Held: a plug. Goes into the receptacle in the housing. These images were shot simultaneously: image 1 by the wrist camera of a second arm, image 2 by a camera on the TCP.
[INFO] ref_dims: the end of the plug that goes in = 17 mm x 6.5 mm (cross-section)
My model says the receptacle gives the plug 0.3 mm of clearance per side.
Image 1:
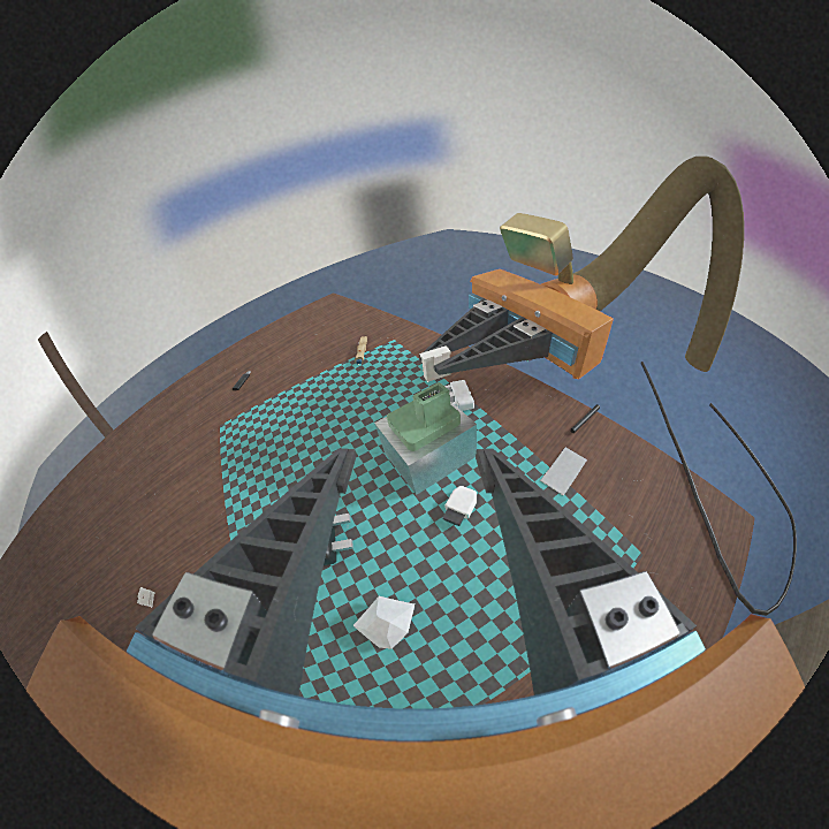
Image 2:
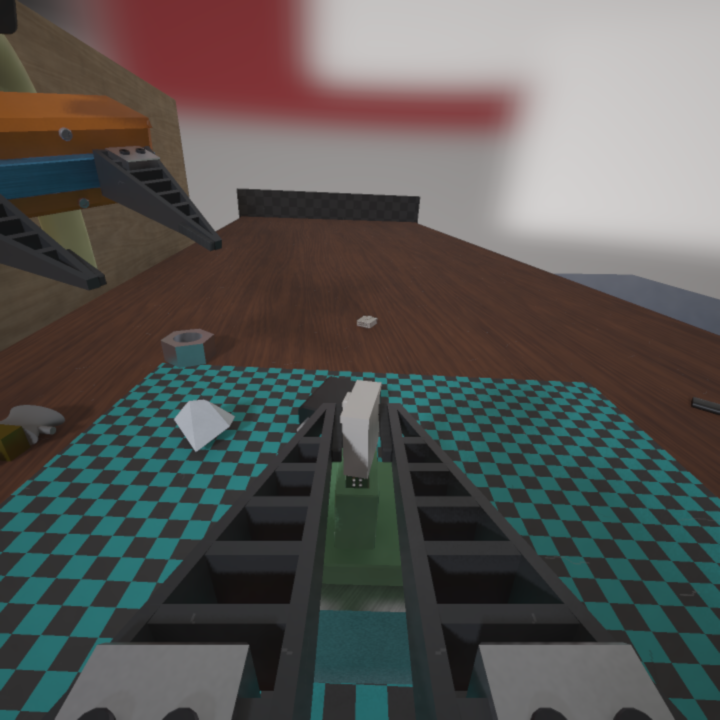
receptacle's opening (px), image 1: x=431, y=392
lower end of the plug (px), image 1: x=437, y=375
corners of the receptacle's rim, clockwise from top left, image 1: x=417, y=395, x=438, y=385, x=444, y=389, x=423, y=401
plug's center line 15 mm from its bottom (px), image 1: x=435, y=358
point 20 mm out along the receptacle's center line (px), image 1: x=427, y=369
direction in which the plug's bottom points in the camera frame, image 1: [0.12, 0.69, 0.72]
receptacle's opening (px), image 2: x=357, y=467
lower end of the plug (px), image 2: x=362, y=456
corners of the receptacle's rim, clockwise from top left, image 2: x=347, y=448, x=368, y=449, x=369, y=488, x=345, y=487
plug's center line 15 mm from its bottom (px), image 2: x=362, y=412
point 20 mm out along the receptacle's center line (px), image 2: x=360, y=414
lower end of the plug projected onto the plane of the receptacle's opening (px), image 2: x=360, y=484
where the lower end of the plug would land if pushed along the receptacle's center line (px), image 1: x=438, y=387
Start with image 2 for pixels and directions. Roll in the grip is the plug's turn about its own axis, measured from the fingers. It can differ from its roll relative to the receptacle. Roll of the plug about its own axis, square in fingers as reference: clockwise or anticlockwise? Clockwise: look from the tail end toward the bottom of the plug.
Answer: clockwise
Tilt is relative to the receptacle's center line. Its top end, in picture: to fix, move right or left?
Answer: right
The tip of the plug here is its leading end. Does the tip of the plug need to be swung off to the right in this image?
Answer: No.
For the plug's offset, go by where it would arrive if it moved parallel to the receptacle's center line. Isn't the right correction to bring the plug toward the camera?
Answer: No
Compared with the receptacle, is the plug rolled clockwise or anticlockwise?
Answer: clockwise
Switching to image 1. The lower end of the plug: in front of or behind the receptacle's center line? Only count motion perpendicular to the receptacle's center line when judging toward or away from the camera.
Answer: behind
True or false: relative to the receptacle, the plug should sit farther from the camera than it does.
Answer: False
